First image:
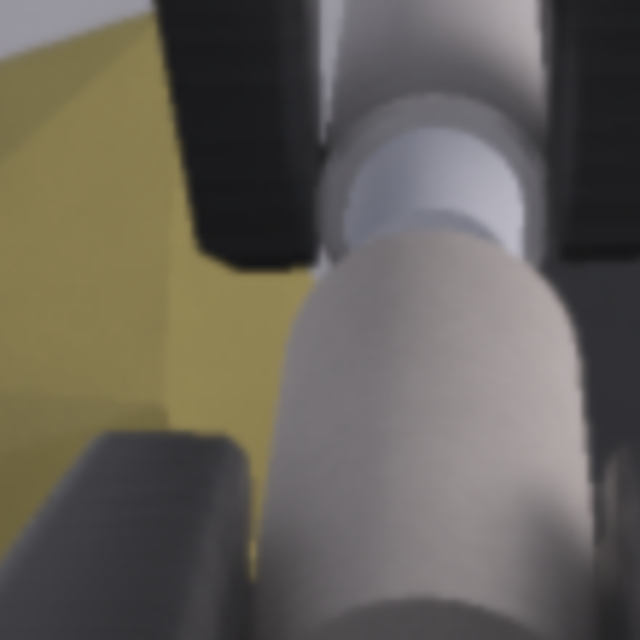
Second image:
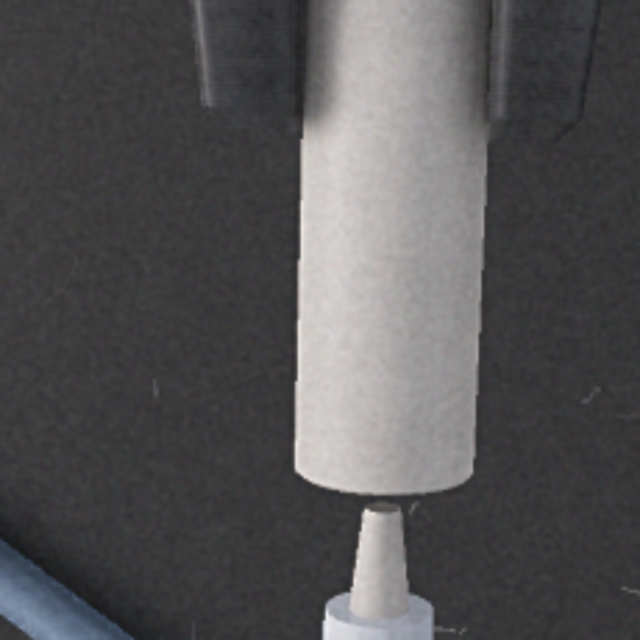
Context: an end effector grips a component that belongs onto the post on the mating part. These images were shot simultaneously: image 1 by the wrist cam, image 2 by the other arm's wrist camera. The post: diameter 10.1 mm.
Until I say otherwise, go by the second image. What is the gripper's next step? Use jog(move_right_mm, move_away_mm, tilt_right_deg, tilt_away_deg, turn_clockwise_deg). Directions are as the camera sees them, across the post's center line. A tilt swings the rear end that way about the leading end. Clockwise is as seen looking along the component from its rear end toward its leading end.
jog(0.0, 0.0, 0, 0, 0)
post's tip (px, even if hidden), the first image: (431, 348)
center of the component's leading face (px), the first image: (430, 370)
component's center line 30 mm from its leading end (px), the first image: (424, 627)
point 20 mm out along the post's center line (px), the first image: (427, 502)
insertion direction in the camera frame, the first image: [-0.02, -0.09, 1.00]
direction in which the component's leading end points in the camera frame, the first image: [-0.02, -0.09, 1.00]
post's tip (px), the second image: (382, 507)
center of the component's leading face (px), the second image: (384, 470)
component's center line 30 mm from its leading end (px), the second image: (396, 108)
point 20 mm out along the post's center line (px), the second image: (390, 271)
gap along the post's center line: 3.2 mm
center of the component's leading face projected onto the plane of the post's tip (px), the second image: (382, 507)
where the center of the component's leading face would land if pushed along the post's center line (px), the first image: (431, 348)
